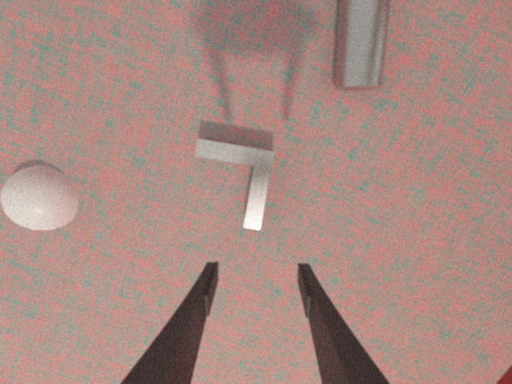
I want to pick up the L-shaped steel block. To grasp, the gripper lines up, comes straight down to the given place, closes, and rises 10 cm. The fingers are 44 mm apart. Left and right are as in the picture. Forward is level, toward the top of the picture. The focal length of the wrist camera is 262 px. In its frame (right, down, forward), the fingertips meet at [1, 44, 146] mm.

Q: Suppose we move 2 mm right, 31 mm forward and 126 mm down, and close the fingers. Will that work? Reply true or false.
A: true
